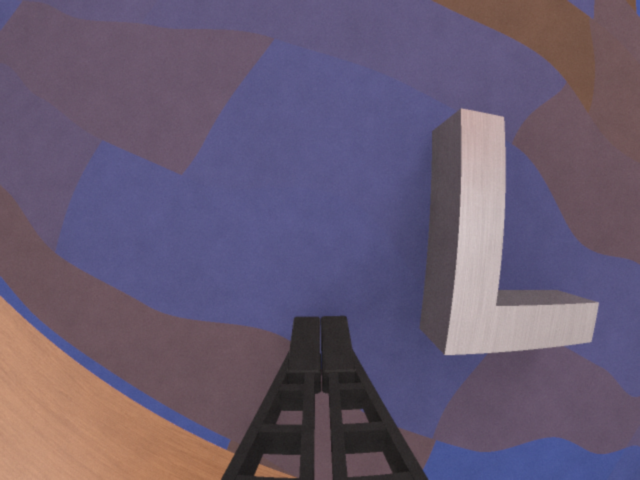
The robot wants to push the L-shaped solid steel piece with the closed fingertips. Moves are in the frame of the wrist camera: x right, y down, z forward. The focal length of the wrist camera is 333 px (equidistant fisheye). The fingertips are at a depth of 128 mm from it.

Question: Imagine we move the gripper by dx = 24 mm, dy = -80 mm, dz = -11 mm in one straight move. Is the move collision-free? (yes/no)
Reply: yes

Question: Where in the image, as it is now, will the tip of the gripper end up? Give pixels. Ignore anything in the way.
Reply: (383, 118)

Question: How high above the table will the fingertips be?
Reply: 11 mm

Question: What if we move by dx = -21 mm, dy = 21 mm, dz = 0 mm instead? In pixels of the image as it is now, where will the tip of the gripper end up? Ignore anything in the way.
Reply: (268, 372)
